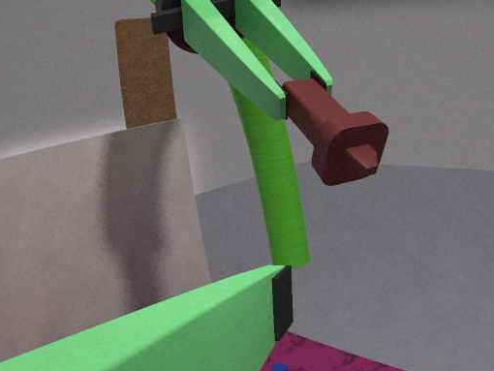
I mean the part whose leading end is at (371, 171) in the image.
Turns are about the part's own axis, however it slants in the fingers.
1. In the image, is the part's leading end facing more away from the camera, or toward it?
Toward
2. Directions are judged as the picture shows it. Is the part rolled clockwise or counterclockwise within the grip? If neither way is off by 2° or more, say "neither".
Clockwise
